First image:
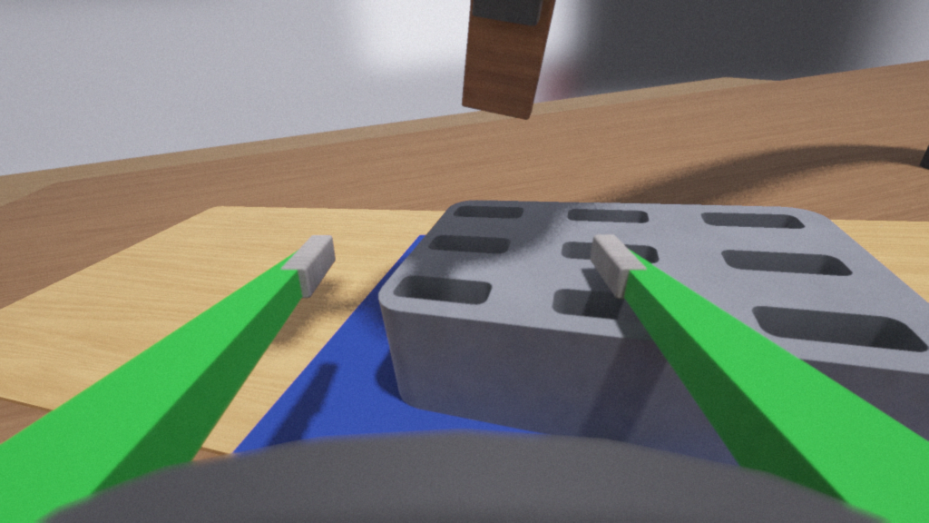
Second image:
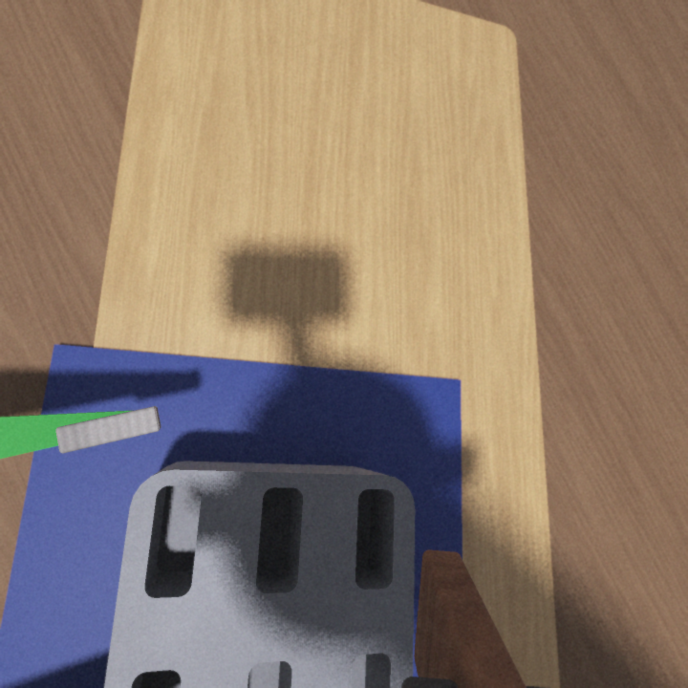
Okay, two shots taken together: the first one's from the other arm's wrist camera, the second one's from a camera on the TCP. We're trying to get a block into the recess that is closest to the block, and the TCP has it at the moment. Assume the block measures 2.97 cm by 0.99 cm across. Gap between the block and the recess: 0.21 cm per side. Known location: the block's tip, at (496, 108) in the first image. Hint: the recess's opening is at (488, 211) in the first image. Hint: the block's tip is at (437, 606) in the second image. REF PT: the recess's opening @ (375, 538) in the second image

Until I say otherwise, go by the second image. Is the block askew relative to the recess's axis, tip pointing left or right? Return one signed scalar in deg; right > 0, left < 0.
+15

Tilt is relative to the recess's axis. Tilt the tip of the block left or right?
Left

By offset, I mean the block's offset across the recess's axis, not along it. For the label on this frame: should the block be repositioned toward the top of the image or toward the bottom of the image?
Top

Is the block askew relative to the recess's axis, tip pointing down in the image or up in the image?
up

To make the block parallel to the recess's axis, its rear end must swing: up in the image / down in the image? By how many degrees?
up, 13°
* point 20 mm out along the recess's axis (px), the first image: (486, 172)
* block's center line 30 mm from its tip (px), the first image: (508, 32)
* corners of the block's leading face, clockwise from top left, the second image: (422, 548), (461, 551), (451, 663), (413, 660)
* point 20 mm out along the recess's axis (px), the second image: (395, 552)
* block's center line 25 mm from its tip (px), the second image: (462, 685)
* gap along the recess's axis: 48 mm
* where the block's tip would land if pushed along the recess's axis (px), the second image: (375, 556)
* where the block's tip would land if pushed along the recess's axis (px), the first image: (500, 211)
